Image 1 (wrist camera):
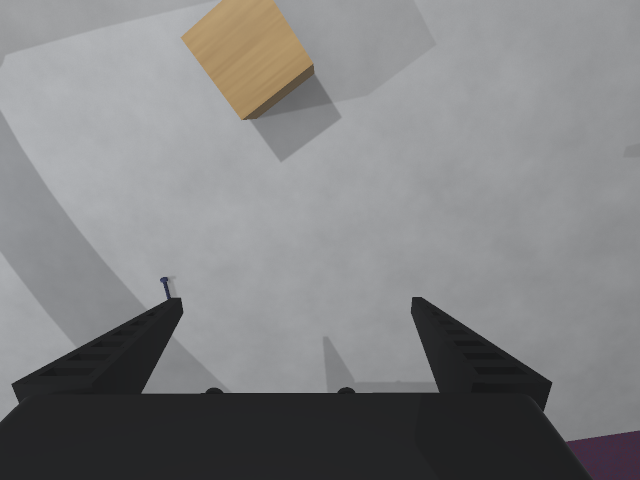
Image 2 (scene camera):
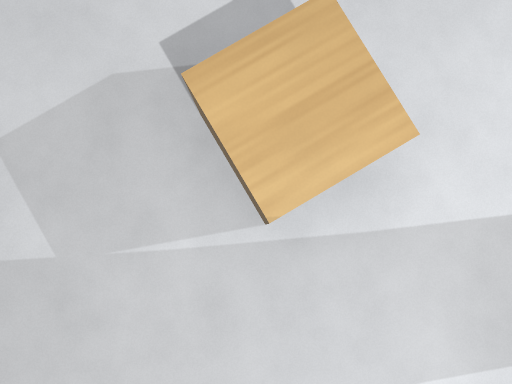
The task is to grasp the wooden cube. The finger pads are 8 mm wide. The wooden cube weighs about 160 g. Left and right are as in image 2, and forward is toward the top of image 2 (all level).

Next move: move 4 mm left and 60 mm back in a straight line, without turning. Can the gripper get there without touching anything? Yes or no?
Yes
